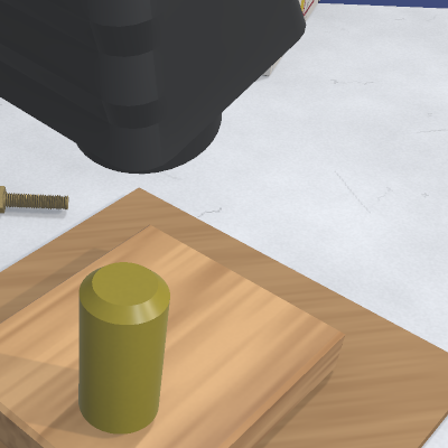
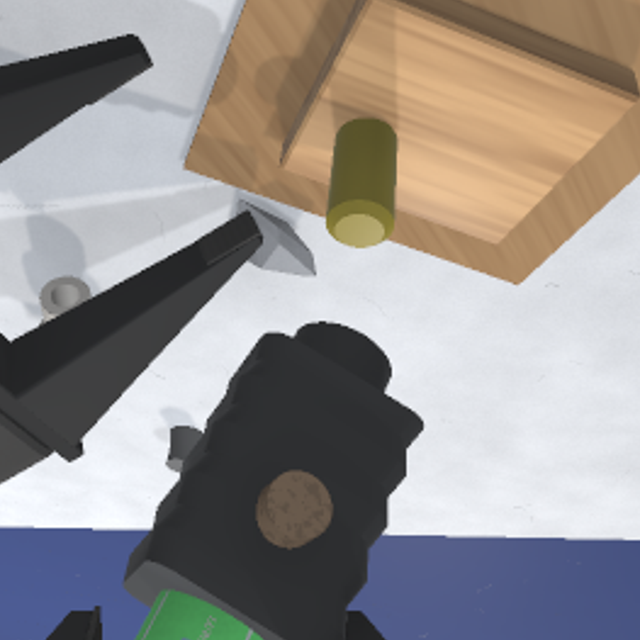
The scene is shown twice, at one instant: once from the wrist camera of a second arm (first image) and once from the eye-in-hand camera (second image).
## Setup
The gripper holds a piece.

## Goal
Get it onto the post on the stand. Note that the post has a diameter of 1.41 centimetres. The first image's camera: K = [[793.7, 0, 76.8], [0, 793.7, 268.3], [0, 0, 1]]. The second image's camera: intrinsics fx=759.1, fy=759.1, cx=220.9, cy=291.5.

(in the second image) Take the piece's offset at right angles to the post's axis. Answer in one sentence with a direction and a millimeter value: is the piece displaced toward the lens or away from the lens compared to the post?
It is displaced 2.0 mm away from the lens.

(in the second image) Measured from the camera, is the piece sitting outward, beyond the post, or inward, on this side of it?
Outward

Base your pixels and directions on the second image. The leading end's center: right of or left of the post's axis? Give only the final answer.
left

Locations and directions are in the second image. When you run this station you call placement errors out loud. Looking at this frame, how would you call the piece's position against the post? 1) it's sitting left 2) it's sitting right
1

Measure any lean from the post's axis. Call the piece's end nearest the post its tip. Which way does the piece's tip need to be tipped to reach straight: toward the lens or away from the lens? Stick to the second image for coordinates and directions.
Toward the lens, by 2°.

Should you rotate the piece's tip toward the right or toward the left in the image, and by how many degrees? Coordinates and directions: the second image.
Toward the left, 17°

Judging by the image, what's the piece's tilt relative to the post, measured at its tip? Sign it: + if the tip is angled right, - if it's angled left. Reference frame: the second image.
17°
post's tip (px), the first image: (125, 283)
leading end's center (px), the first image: (145, 118)
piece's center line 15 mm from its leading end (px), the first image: (136, 21)
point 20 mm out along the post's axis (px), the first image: (130, 173)
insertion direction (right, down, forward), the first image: [0.00, 0.76, 0.65]
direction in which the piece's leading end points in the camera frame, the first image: [0.14, 0.56, 0.81]
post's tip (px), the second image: (359, 231)
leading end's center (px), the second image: (342, 356)
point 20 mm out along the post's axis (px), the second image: (353, 308)
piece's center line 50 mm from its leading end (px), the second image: (221, 610)
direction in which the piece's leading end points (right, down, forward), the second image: [0.44, -0.70, 0.56]
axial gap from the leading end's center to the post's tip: 29.7 mm
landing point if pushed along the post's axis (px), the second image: (351, 237)
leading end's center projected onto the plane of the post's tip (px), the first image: (134, 292)
